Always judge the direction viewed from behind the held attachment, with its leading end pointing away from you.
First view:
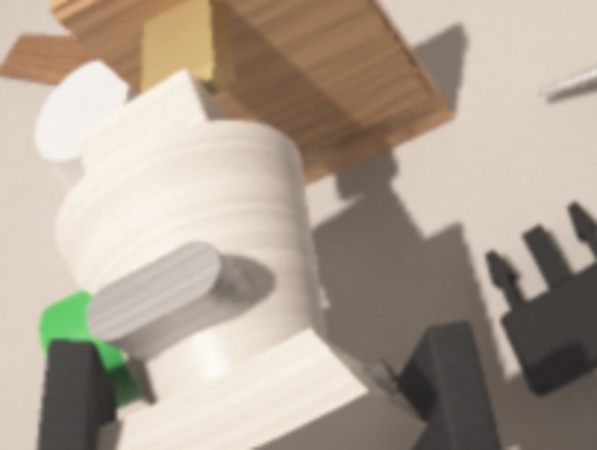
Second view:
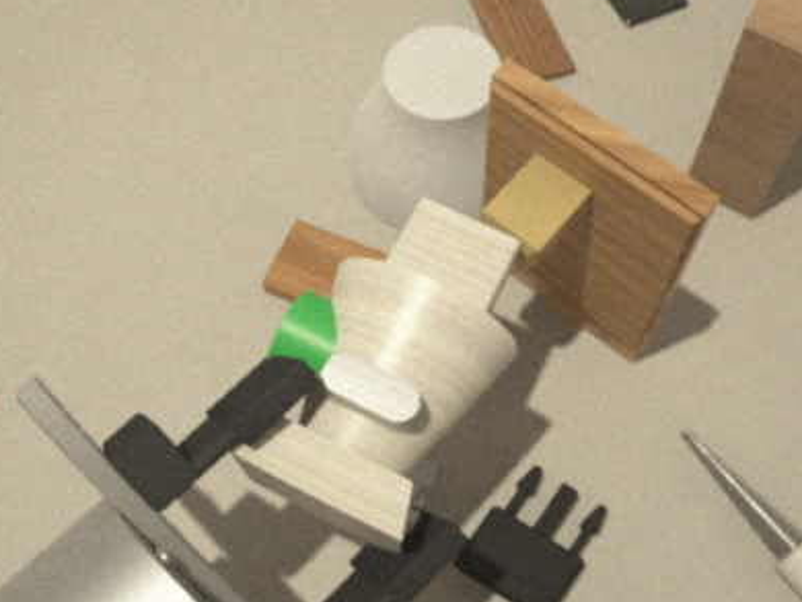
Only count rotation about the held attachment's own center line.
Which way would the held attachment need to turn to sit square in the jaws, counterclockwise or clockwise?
clockwise
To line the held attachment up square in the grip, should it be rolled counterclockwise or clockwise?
clockwise
